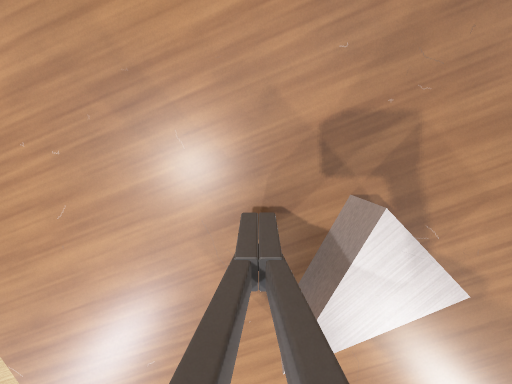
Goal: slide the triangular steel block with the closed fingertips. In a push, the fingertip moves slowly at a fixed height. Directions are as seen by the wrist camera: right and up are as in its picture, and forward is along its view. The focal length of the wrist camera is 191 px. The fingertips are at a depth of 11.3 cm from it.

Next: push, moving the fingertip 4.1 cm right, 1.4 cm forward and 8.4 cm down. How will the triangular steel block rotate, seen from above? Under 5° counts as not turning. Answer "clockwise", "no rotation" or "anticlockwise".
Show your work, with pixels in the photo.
The push goes from [258, 226] to [319, 349].
In the photo, it goes mostly down.
The center of mass is at [358, 276]. Projected to the push's height, it's at [354, 272].
The push's line passes left of the center of mass.
Pushing down, left of the center of mass, turns it counterclockwise.
Answer: anticlockwise
